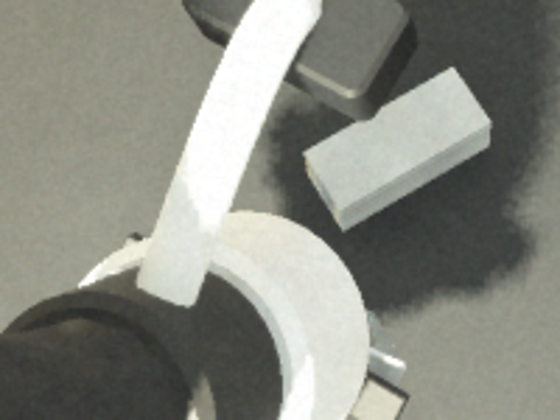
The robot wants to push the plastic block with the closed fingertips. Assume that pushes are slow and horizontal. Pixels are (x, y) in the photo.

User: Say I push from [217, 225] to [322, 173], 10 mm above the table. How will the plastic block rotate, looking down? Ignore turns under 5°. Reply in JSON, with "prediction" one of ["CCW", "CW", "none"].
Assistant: {"prediction": "none"}
